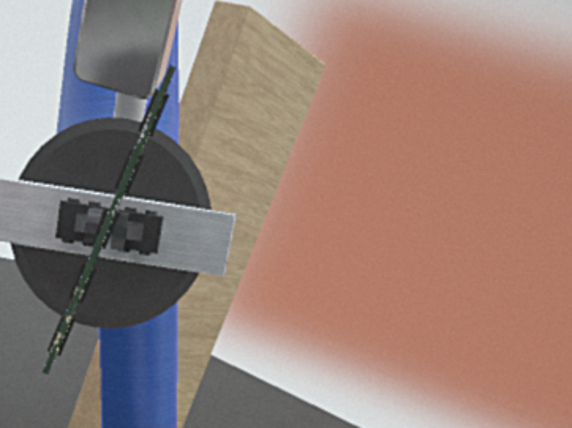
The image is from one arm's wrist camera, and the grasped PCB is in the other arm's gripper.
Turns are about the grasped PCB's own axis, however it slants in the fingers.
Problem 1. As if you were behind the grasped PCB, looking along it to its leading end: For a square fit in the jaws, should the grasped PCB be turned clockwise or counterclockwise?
Clockwise
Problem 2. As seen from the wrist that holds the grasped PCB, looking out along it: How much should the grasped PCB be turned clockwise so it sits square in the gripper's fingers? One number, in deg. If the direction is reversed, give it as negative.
+14
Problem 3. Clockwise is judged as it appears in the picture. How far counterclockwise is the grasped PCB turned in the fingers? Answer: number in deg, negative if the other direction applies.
-14
